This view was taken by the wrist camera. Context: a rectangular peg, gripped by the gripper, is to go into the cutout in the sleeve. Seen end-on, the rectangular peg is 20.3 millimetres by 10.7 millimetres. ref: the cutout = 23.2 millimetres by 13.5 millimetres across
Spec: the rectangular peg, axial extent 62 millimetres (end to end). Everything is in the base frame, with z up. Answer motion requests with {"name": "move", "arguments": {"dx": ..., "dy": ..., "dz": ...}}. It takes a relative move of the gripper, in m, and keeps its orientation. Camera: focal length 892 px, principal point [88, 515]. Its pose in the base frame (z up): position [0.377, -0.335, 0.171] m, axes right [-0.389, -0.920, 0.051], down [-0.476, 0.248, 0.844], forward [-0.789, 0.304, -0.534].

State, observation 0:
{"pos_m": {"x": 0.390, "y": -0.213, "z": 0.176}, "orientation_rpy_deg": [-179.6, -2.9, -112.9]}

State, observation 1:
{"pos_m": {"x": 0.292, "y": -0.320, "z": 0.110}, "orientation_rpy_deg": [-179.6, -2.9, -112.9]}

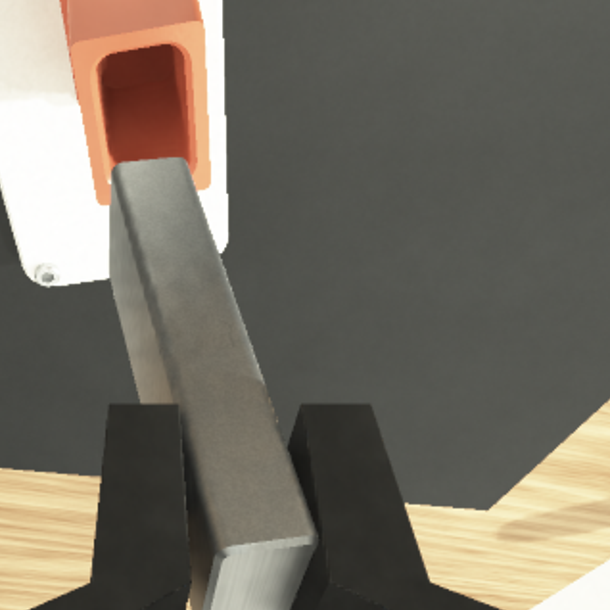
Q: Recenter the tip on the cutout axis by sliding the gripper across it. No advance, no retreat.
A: {"name": "move", "arguments": {"dx": -0.001, "dy": -0.002, "dz": 0.000}}
